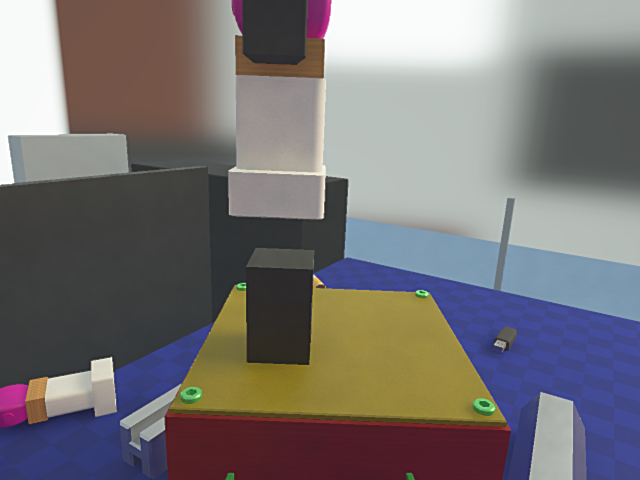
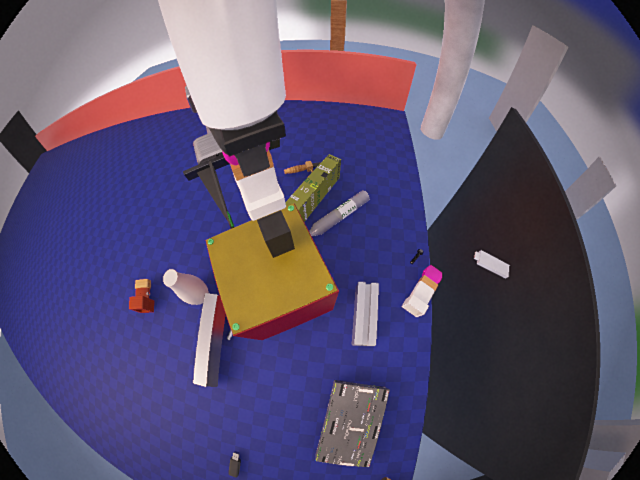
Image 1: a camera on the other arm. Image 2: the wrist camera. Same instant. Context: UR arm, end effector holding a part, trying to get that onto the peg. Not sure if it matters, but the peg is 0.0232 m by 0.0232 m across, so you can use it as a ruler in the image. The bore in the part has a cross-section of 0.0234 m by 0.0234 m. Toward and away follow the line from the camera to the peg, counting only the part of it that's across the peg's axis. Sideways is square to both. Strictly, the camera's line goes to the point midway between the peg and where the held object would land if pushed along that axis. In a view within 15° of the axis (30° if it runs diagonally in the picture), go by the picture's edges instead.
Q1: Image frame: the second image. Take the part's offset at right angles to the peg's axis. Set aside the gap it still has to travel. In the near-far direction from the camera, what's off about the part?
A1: It's too far from the camera.
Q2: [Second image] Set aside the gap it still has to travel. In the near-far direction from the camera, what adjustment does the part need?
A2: Move it nearer the camera.
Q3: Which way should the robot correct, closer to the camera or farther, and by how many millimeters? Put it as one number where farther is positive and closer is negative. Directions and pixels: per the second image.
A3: -12.0 mm
